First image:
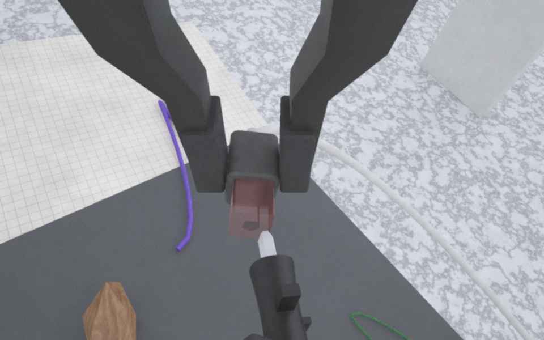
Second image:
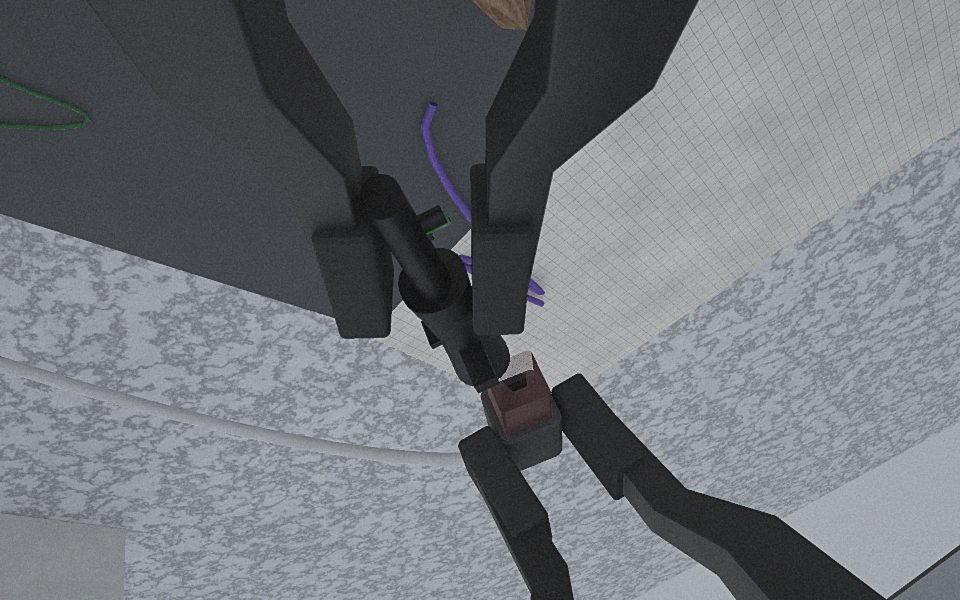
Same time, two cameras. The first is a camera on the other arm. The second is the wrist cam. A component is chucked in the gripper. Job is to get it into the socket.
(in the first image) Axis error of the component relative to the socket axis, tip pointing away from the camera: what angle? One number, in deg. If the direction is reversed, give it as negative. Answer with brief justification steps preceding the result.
If it were straight, the component would be seen about 56° from end-on
It's seen about 58° from end-on
Its tail end leans 58 - 56 = 2° away from the camera, so its tip points toward the camera
=> -2
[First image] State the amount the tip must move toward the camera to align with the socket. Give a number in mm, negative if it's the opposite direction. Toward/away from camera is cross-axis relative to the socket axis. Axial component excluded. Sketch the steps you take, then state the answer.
The first image: tip at [264, 232], socket at [250, 226]
The second image: tip at [493, 378], socket at [516, 380]
Let g be the gap along the axis, d the offset away from the first image's camera, and s the offset to the right in the first image
s ≈ 3.0 mm
In the first image it looks 1.4 mm out along the axis: 0.82 g + 0.57 d - 0.01 s = 1.4
In the second image it looks 0.9 mm out along the axis: 0.46 g + 0.82 d - 0.33 s = 0.9
Solving: g = 0.2 mm, d = 2.2 mm
=> 2.2
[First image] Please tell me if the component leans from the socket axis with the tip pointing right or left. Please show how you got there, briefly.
Tip at [264, 232]
20 mm back along its center line: [282, 324]
If it were straight, that would be at [265, 325]
The difference has a component of 17.4 px right
At about 5.48 px/mm, that's 17.4 / 5.48 = 3.2 mm
Its tail end leans asin(3.2 / 20) = 9° that way, so its tip points left
=> left
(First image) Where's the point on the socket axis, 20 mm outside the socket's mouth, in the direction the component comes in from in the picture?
[248, 319]
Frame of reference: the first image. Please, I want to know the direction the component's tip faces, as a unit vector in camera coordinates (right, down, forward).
[-0.18, -0.74, 0.65]
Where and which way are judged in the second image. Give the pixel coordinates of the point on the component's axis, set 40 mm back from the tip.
[408, 241]
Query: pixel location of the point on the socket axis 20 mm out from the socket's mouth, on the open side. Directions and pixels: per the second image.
[505, 315]
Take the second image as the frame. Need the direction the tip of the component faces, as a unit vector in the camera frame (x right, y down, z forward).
[0.27, 0.50, 0.83]
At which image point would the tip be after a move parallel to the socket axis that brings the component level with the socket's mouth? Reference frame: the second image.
[494, 379]
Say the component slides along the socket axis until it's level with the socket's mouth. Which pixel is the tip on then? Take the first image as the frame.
[264, 231]
